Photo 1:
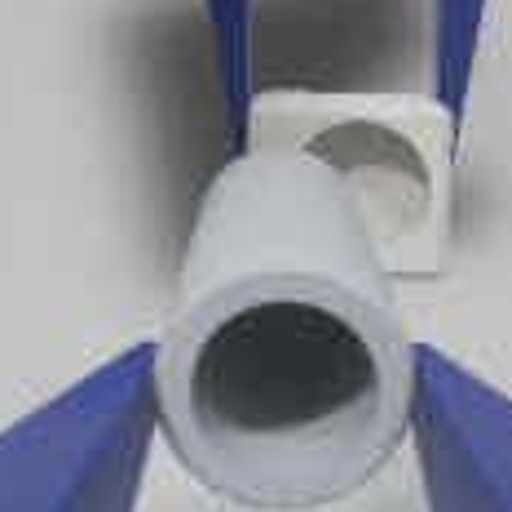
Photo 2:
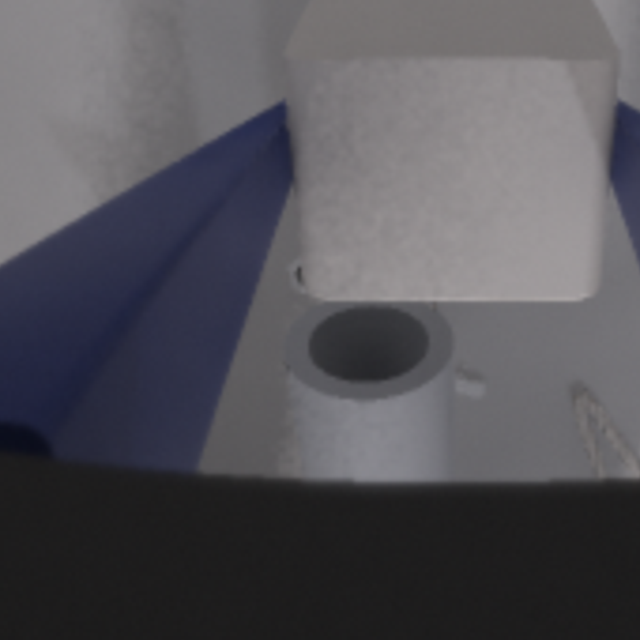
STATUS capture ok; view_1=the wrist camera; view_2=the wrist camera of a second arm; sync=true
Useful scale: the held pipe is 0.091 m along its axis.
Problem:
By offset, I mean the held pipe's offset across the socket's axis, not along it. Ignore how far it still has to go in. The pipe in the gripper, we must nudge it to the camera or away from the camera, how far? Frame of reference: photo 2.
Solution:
To the camera, 4 mm.
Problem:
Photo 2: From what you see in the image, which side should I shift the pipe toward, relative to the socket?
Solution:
The right
